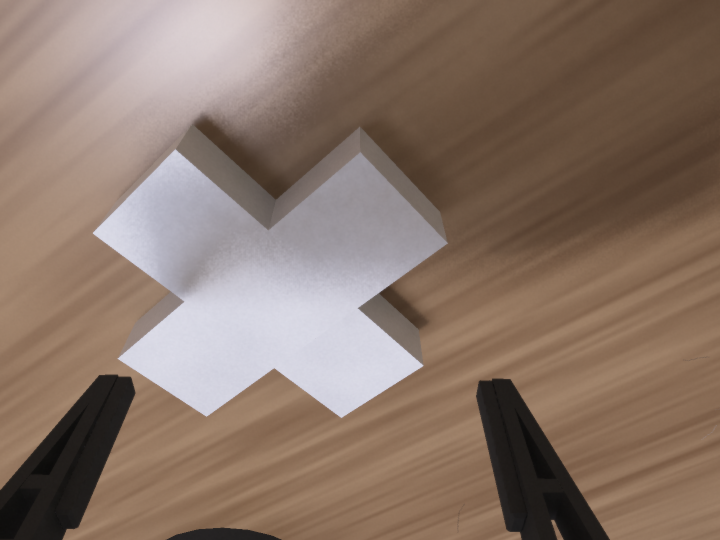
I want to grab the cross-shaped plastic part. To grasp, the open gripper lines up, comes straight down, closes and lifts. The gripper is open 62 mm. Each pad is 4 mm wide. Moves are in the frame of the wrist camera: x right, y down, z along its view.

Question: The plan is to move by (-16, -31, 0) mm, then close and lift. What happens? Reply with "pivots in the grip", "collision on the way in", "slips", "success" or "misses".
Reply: misses
